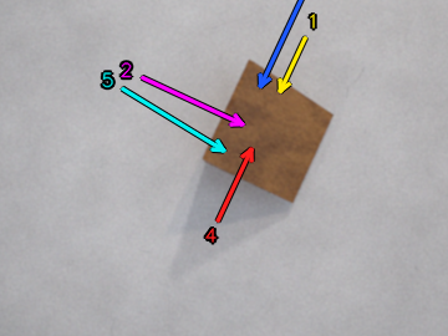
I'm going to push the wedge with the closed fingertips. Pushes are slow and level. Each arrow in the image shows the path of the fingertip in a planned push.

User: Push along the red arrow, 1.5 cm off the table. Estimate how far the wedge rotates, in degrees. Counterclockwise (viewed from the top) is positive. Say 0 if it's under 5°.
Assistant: 0
